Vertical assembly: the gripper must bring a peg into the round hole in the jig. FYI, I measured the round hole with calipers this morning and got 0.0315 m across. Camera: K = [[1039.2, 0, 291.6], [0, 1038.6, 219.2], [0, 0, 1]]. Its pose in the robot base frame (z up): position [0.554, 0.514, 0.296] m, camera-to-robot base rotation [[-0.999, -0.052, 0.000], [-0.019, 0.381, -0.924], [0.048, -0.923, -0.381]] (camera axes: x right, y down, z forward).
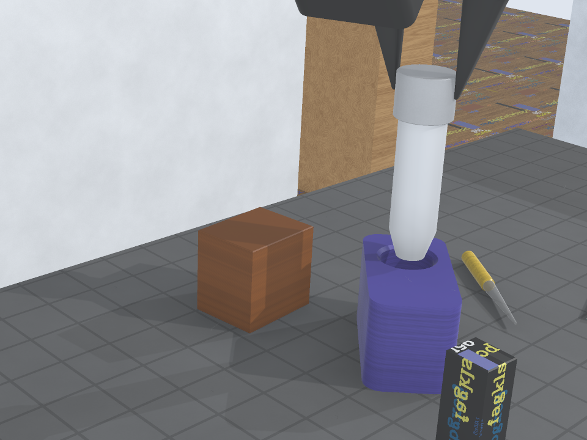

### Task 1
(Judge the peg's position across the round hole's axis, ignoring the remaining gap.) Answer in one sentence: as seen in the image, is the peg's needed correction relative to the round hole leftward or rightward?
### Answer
Its needed correction is leftward.

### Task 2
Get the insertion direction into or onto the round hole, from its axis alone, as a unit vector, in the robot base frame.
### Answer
[0.00, 0.00, -1.00]

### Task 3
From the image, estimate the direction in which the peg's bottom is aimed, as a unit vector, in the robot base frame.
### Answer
[0.00, 0.00, -1.00]

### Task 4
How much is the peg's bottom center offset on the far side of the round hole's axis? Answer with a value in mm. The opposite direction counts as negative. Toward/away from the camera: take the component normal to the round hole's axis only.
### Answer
0.3

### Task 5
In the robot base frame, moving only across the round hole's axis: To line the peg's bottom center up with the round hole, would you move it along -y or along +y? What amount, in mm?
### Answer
+y, 0.1 mm
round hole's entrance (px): (407, 256)
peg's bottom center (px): (410, 255)
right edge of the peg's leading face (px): (424, 256)
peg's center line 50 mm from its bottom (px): (417, 173)
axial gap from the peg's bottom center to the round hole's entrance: 1.1 mm
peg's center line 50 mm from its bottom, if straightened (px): (418, 173)
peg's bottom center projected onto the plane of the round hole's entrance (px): (409, 256)
